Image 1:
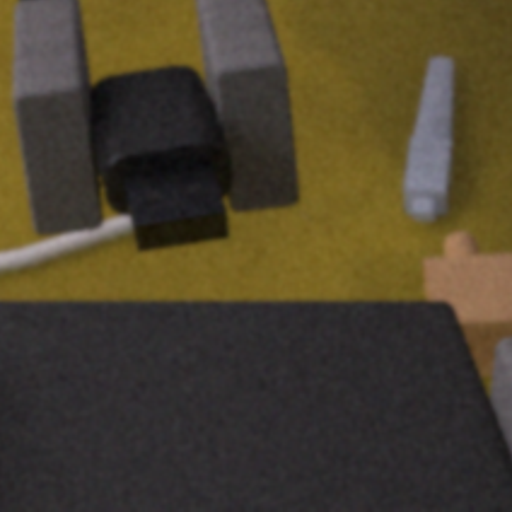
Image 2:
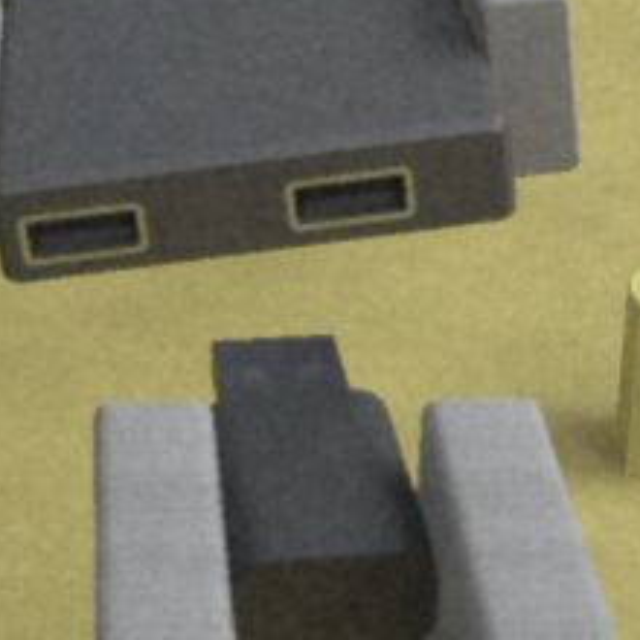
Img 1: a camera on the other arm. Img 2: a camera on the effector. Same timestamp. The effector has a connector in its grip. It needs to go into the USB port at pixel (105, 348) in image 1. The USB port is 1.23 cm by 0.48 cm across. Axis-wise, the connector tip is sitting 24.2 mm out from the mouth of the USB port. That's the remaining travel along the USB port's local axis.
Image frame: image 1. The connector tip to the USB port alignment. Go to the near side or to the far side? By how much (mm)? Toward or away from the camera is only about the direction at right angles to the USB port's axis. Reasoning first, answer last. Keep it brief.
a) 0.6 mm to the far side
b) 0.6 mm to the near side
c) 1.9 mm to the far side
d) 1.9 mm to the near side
Image 1: leading end at (182, 231), USB port at (105, 348)
Image 2: leading end at (272, 355), USB port at (350, 199)
Let g be the gap along the axis, d the offset away from image 1's camera, and s the offset to the right in image 1
s ≈ 10.6 mm
In image 1 it looks 13.6 mm out along the axis: 0.61 g - 0.79 d + 0.03 s = 13.6
In image 2 it looks 12.8 mm out along the axis: 0.54 g + 0.82 d - 0.18 s = 12.8
Solving: g = 24.3 mm, d = 1.9 mm
Answer: d
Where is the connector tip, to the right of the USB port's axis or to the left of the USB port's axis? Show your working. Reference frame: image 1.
Leading end at (182, 231), USB port at (105, 348)
Gap along the axis ≈ 24.2 mm
Pushed straight in, it lands at (200, 354)
Its miss has a component of 93.8 px right
Scale that way ≈ 8.81 px/mm
Offset = 93.8 / 8.81 = 10.6 mm
Answer: Right
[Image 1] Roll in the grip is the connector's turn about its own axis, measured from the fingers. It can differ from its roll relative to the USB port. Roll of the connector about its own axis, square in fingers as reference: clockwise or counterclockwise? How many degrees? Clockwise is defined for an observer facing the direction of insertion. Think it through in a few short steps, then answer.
Across its leading end, its midline runs from (136, 239) to (228, 224)
Square in the fingers, that would run from (136, 239) to (228, 224)
So it's rolled about 0°
Answer: 0°
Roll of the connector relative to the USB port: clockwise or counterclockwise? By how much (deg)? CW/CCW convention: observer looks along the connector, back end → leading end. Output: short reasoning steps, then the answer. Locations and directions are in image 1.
Across its leading end, its midline runs from (136, 239) to (228, 224)
Matched to the USB port, that would run from (135, 233) to (228, 229)
So it's rolled about 8° clockwise
Answer: Clockwise, 8°
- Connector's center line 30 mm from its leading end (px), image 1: (150, 112)
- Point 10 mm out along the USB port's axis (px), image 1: (102, 294)
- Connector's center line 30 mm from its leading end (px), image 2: (328, 573)
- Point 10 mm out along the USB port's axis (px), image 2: (362, 251)
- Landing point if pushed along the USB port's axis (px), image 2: (252, 218)
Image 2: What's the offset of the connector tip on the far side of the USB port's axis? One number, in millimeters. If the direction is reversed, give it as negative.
0.2
